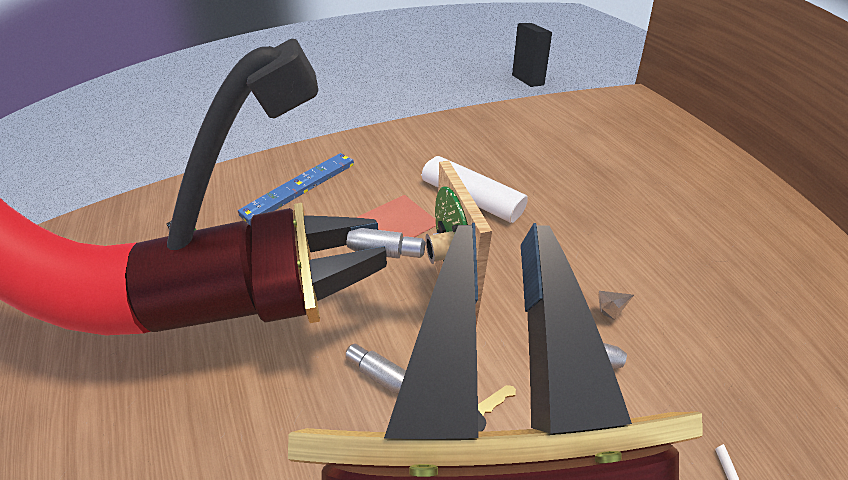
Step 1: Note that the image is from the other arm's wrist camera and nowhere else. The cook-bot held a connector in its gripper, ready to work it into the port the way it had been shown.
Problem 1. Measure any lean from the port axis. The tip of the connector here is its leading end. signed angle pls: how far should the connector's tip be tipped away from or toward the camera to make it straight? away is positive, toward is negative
+18°
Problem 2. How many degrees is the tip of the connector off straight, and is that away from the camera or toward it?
18°, toward the camera
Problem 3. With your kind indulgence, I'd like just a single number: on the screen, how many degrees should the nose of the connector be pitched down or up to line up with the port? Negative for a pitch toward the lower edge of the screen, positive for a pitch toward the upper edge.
+18°
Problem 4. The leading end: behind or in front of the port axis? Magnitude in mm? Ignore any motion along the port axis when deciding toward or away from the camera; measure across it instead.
Unclear from this view: somewhere between 5 mm in front and 6 mm behind. A closer look or another angle would help.
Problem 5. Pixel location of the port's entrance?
(429, 248)
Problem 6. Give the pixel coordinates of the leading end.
(424, 248)
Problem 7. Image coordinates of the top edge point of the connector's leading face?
(425, 241)
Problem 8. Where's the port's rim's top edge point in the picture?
(427, 238)
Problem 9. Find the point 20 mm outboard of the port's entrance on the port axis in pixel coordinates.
(396, 255)
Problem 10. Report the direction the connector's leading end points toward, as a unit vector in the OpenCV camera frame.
[0.99, 0.12, -0.10]
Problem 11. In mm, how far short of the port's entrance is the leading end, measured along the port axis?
3 mm
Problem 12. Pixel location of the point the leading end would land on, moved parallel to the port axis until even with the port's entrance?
(429, 247)
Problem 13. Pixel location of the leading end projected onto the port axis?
(424, 249)
